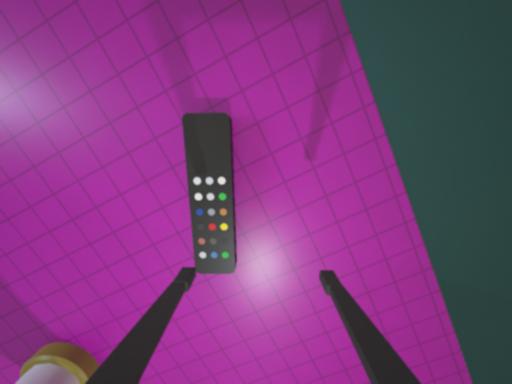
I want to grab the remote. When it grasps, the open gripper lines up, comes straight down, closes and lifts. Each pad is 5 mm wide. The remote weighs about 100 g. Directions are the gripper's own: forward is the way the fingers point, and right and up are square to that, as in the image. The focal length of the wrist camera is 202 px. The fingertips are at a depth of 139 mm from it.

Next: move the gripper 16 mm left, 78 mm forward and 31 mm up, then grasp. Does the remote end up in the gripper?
No

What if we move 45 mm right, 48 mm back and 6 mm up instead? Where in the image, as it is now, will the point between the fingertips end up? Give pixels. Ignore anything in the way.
[358, 330]

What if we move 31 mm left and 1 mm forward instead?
[212, 271]

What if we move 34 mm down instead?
[256, 315]

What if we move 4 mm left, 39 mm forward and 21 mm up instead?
[254, 222]
